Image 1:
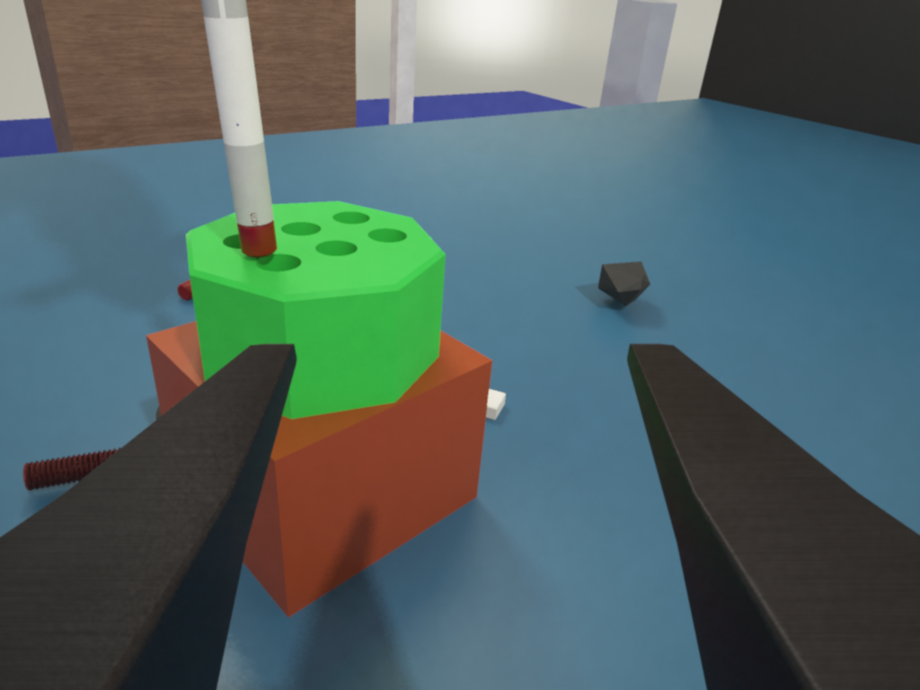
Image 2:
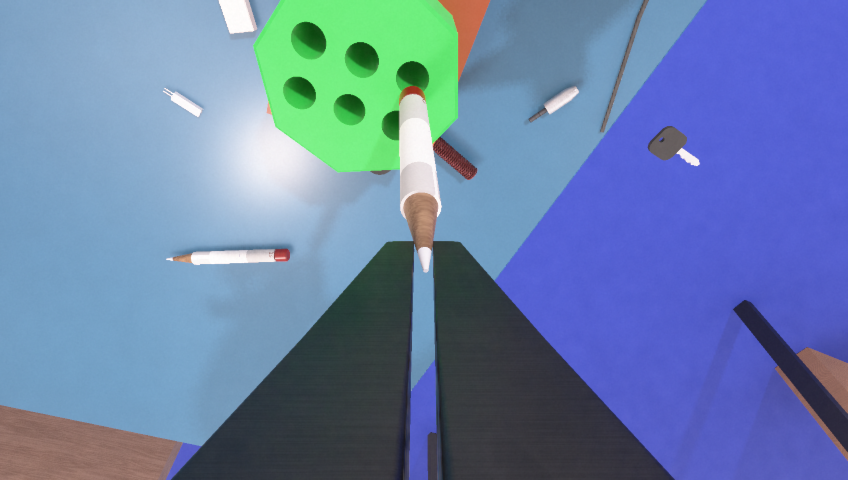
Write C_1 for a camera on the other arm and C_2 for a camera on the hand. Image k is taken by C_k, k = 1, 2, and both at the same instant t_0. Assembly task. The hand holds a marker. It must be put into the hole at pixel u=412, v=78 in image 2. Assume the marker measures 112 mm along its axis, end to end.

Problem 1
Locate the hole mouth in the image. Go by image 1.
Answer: (278, 262)
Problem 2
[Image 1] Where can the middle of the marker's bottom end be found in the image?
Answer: (259, 251)
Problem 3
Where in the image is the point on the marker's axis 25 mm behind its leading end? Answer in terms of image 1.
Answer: (249, 177)
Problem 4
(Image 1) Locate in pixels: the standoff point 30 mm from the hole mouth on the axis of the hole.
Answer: (272, 171)
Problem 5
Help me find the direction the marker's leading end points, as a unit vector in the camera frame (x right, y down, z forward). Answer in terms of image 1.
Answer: [-0.03, 0.85, 0.53]
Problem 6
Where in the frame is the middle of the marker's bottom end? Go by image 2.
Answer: (412, 98)
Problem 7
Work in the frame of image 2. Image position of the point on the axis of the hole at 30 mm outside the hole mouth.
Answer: (410, 102)
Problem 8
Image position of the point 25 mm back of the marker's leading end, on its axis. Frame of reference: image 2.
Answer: (414, 120)
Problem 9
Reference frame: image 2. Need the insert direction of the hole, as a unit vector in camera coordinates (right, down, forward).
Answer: [0.00, -0.60, 0.80]
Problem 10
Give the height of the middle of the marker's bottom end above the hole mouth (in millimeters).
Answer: 1.8
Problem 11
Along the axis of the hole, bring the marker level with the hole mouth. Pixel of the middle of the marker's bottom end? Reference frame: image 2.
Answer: (412, 97)
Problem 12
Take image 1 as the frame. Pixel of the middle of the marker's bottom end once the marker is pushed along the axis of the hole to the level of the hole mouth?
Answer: (260, 256)
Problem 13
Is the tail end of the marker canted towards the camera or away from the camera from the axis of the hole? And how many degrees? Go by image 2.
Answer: 1° away
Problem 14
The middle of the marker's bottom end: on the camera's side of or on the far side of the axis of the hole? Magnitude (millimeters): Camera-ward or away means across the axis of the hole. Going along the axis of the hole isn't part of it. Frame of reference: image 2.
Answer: 7.9 mm to the far side
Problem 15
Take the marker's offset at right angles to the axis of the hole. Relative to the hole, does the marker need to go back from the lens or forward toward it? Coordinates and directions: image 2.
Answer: Forward toward the lens, 7.9 mm.
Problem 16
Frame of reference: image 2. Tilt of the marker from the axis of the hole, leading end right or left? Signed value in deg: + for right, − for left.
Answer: -3
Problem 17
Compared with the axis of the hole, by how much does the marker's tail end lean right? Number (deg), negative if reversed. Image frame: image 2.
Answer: 3
